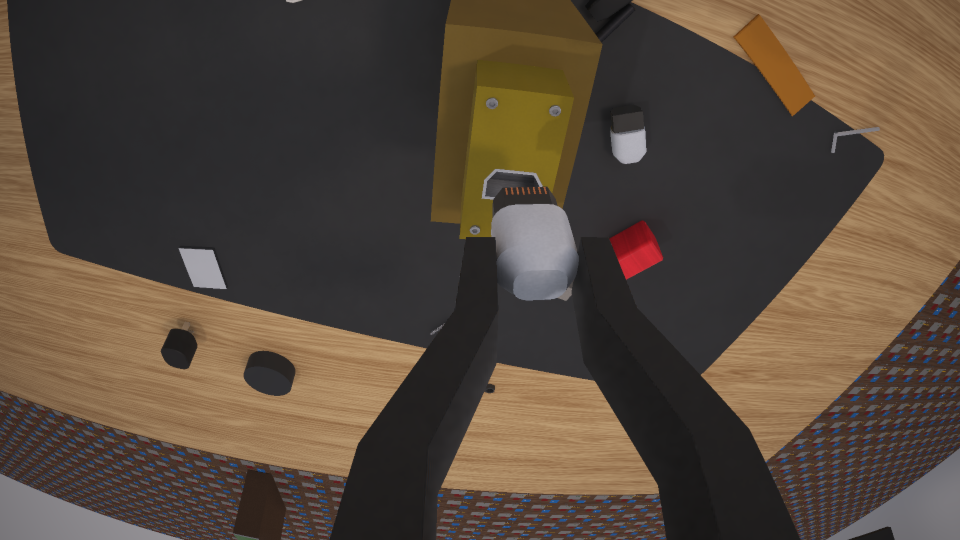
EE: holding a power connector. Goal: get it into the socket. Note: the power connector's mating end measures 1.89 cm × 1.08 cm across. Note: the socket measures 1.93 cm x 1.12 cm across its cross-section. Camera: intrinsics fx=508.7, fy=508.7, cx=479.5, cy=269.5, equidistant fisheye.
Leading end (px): [524, 201]
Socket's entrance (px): [513, 186]
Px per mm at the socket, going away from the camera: 2.3
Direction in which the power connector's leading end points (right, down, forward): [-0.05, -0.69, 0.72]
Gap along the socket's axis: 0.0303 m
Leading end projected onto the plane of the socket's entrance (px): [517, 151]

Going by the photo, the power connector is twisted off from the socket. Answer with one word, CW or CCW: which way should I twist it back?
CW

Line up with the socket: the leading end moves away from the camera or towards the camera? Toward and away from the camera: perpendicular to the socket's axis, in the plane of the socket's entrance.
Away

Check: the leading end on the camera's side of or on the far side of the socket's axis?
Camera's side

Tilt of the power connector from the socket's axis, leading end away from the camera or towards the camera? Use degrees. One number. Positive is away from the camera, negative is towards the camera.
-0.9

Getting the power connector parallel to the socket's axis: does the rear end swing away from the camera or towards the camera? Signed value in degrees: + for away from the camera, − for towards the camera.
-0.9

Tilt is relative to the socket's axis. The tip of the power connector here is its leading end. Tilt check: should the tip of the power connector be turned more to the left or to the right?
right

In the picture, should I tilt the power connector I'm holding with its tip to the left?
No
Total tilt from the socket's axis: 2.8°
